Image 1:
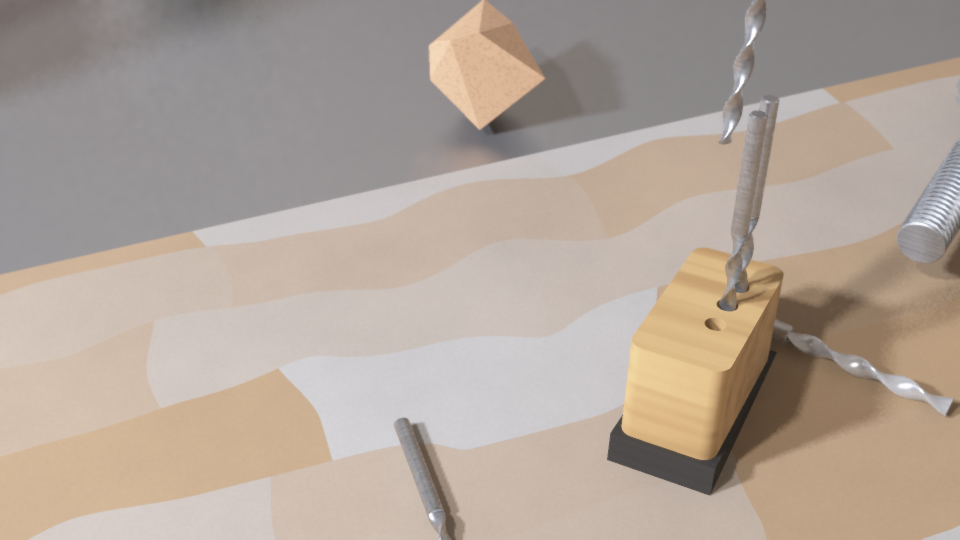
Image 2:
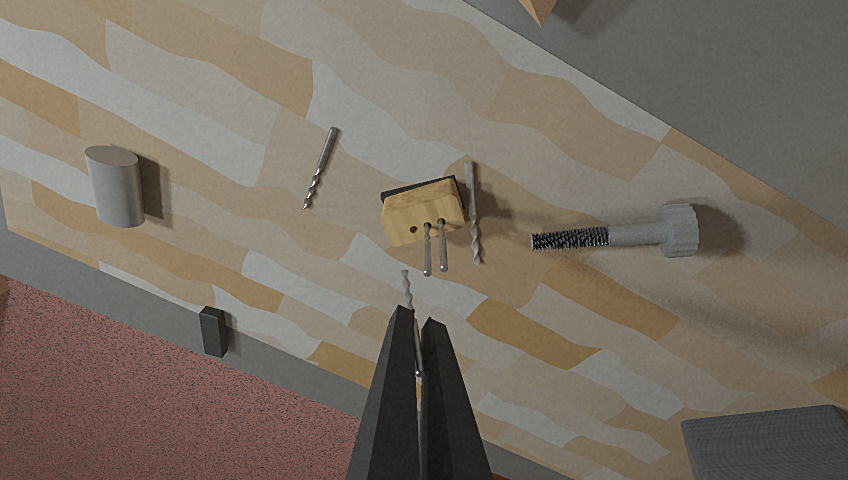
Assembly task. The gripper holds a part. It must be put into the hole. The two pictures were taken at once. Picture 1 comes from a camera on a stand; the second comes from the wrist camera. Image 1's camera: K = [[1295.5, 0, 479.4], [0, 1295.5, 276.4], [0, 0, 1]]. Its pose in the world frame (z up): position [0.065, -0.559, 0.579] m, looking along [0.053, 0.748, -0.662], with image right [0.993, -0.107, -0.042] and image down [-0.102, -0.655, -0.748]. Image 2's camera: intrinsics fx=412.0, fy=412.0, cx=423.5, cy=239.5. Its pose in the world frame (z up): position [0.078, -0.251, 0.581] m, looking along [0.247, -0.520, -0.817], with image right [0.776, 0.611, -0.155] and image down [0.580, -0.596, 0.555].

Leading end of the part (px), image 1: (725, 142)
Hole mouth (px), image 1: (715, 324)
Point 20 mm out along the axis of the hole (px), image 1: (728, 242)
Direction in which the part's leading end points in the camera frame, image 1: [-0.14, 0.87, 0.47]
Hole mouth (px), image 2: (413, 229)
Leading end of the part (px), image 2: (404, 271)
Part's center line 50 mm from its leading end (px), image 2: (417, 352)
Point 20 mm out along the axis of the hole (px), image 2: (412, 249)
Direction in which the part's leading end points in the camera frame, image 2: [-0.13, -0.53, 0.84]
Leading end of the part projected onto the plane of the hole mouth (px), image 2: (408, 225)
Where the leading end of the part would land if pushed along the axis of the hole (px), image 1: (697, 324)

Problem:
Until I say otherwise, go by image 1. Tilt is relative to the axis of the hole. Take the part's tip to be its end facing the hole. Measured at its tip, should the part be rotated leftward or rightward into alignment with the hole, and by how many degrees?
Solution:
Rightward, 5°

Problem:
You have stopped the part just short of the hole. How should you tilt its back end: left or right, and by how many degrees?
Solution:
Left, 5°

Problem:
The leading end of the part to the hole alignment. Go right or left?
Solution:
Right

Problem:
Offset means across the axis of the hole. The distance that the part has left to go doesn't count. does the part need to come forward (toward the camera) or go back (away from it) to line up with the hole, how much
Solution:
back, 1.2 mm

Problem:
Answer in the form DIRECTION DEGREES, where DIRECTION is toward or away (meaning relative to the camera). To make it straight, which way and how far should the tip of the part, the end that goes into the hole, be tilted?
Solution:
away 6

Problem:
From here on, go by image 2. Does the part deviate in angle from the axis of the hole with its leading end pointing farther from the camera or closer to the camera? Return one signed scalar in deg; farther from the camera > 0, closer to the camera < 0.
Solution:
0
